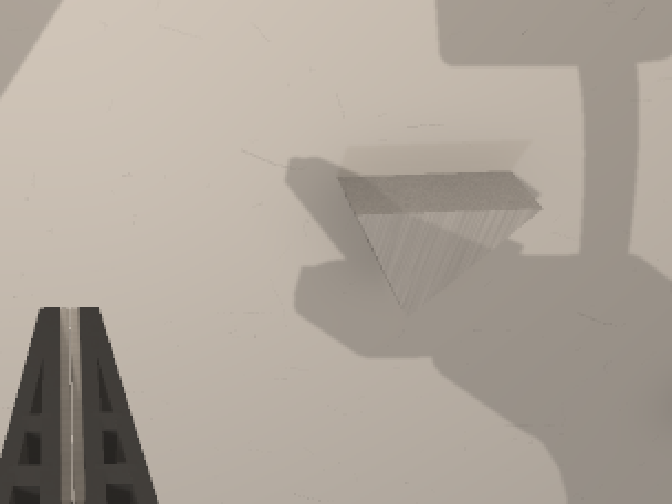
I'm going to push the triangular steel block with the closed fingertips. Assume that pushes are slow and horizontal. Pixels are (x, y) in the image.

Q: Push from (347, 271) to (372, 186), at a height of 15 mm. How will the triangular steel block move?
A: It slides, and turns clockwise by about 20° (seen from above).
